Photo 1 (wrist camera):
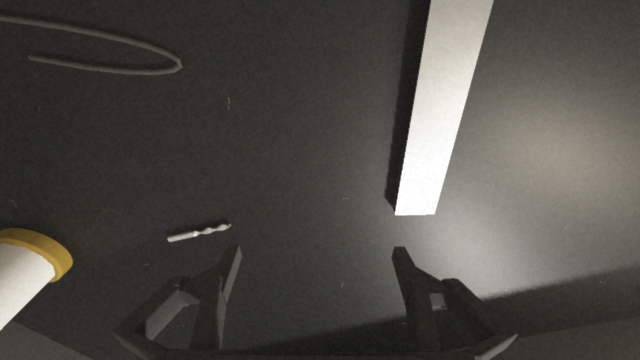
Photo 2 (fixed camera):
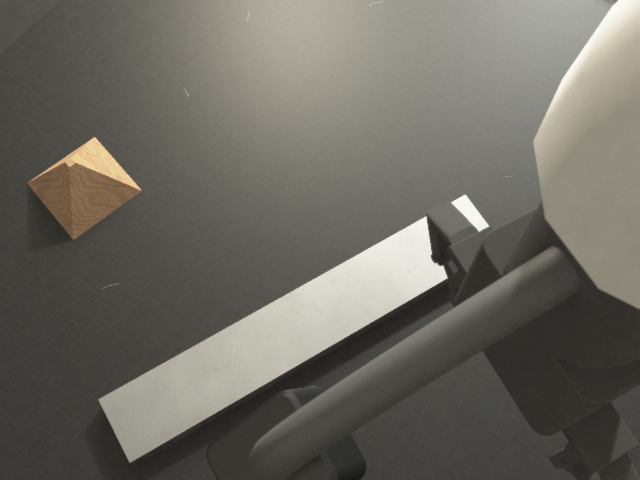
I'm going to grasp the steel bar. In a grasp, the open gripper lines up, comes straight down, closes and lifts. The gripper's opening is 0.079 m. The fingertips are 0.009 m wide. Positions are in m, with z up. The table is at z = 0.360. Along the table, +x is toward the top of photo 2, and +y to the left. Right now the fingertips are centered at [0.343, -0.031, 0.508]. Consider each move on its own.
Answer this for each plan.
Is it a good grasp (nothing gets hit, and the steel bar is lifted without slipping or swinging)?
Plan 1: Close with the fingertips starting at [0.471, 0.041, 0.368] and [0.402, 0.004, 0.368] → No.
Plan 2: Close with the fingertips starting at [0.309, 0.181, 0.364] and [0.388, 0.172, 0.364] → No.
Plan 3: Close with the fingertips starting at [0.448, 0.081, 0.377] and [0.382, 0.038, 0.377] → No.
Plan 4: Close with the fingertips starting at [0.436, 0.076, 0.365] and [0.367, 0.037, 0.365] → Yes.
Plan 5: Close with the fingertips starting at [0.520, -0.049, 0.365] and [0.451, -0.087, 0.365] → No.
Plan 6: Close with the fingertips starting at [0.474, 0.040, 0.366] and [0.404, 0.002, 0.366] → No.
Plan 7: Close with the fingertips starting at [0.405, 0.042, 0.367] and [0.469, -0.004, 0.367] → No.
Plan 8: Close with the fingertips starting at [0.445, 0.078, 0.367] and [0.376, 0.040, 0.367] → Yes.
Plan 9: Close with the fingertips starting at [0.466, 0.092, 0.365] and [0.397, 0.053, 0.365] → No.
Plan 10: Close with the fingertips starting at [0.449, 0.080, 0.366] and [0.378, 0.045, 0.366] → Yes.
